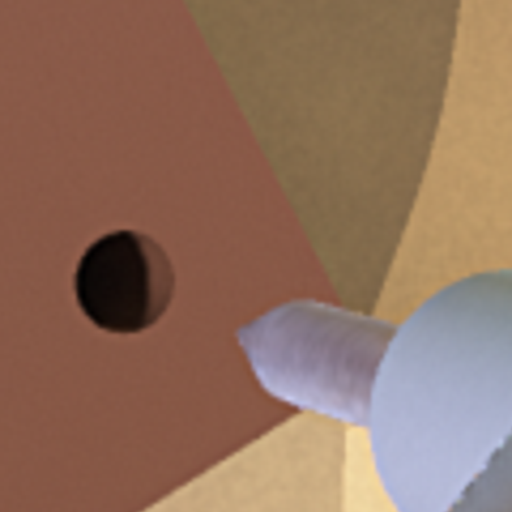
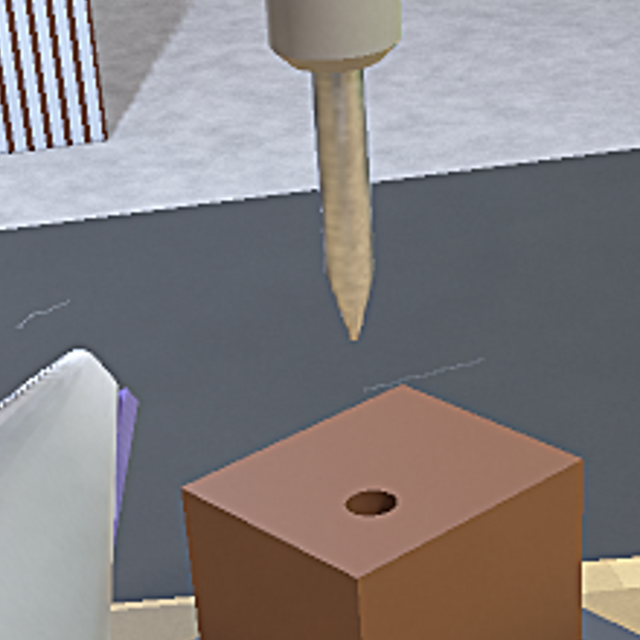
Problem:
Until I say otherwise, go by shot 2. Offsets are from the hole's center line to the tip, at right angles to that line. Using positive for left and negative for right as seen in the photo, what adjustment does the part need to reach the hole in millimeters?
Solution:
-1 mm
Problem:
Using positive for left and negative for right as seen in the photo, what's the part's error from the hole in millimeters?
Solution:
+1 mm
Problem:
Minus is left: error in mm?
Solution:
-1 mm
